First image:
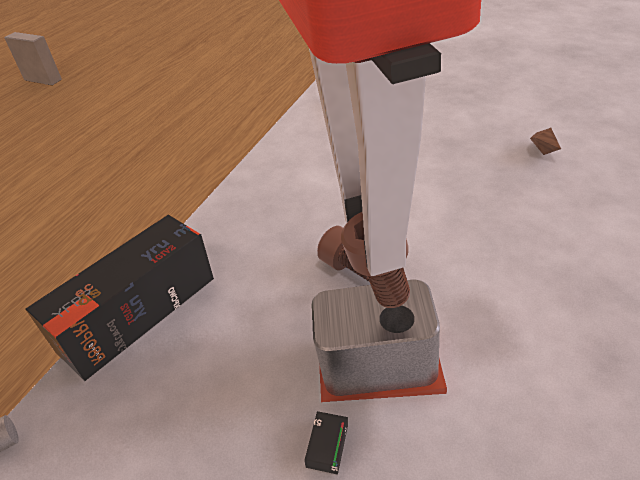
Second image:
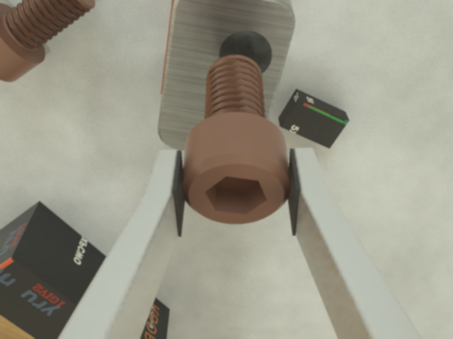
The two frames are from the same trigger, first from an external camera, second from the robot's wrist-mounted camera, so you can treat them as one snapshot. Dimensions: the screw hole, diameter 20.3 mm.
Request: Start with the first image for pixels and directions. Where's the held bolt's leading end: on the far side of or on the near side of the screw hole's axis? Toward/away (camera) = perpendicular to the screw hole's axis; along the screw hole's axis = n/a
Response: Far side

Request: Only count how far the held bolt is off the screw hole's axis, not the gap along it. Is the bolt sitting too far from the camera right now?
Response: Yes

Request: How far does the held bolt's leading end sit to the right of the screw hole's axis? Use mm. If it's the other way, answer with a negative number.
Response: -1.2

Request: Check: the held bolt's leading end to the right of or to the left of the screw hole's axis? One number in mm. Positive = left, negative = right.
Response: +1.2

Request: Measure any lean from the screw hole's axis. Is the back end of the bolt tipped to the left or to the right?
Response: left

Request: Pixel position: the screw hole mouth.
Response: [396, 318]

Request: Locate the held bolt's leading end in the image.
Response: [393, 294]

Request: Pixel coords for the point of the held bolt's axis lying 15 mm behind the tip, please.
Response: [387, 278]

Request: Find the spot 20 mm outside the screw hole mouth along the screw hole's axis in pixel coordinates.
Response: [395, 296]

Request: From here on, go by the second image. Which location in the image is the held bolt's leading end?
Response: [234, 76]

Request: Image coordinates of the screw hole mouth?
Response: [245, 55]

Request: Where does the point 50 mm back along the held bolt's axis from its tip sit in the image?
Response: [236, 183]

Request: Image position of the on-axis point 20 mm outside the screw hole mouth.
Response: [246, 80]

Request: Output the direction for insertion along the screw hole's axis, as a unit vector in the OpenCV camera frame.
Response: [0.01, -0.61, 0.80]

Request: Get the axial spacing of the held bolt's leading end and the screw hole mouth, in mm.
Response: 16.6 mm

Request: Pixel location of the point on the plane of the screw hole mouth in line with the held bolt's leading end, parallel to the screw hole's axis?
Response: [233, 55]

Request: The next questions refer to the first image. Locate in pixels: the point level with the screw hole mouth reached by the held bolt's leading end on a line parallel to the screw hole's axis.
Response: [394, 312]
